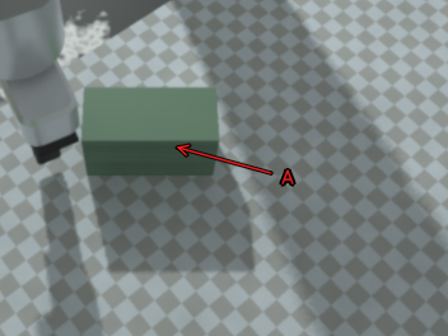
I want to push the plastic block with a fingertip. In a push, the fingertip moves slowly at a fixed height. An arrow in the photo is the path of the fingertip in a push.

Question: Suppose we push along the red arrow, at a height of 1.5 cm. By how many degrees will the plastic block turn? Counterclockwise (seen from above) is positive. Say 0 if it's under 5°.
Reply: 0
